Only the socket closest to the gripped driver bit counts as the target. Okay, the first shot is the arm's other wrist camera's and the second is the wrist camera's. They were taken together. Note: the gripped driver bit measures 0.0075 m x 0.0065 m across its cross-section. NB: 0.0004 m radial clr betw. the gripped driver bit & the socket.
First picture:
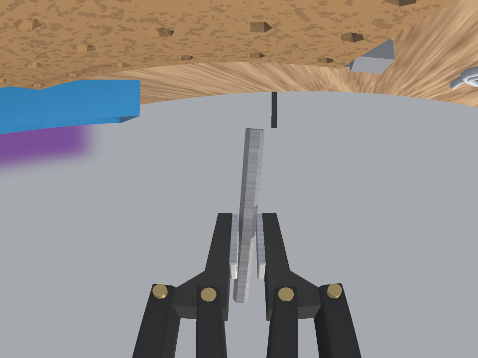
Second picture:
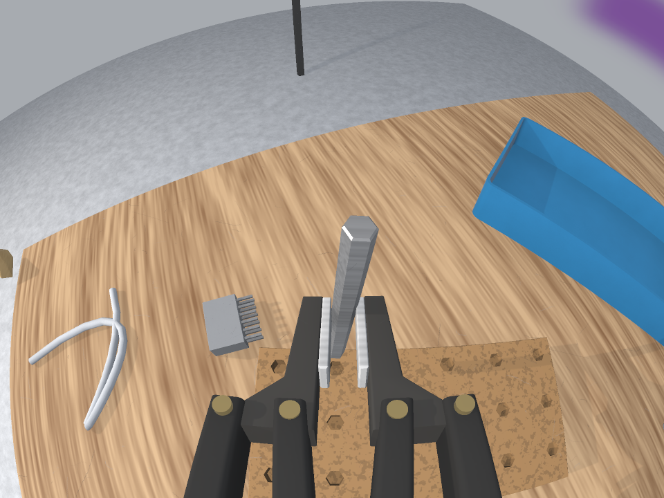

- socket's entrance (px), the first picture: (254, 55)
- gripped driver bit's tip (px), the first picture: (255, 128)
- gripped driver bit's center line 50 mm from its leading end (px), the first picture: (245, 246)
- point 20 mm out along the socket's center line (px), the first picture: (254, 104)
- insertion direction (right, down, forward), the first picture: [0.01, -0.98, -0.20]
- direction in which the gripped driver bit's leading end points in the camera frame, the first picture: [0.07, -0.98, -0.20]
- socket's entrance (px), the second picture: (336, 368)
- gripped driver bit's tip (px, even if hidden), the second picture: (335, 351)
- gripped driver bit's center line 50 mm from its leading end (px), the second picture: (346, 297)
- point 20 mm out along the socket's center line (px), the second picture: (336, 357)
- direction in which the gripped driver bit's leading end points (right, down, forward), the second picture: [-0.05, 0.57, 0.82]
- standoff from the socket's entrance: 29.6 mm
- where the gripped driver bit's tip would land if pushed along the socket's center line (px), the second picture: (335, 368)
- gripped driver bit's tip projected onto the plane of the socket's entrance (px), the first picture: (255, 55)
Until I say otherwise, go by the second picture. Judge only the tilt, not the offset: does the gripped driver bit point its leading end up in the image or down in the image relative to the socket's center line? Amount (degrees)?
0°
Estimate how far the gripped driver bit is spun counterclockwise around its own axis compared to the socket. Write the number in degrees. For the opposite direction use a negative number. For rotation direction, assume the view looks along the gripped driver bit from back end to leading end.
0
